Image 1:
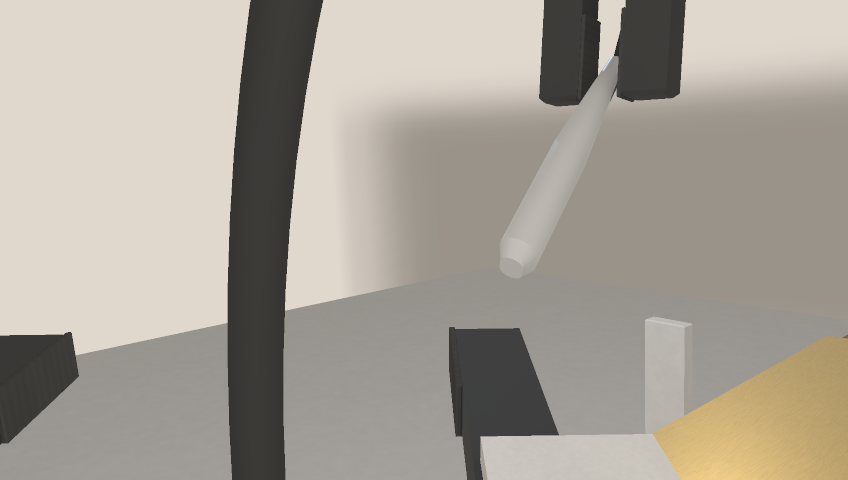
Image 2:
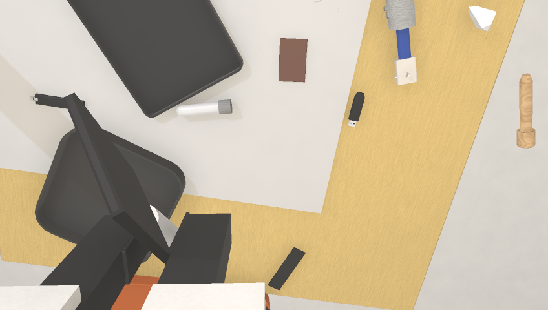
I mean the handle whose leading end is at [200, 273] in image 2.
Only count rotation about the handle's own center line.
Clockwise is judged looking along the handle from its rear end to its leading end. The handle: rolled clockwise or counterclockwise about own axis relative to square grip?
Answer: Counterclockwise

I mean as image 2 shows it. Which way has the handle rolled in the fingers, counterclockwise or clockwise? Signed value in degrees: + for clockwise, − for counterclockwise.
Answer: -29
